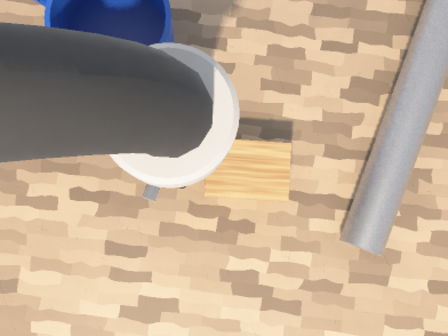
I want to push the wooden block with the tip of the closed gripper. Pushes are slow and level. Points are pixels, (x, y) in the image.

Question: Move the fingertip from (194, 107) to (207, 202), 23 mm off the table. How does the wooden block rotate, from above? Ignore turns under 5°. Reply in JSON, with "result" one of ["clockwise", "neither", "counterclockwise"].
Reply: {"result": "counterclockwise"}
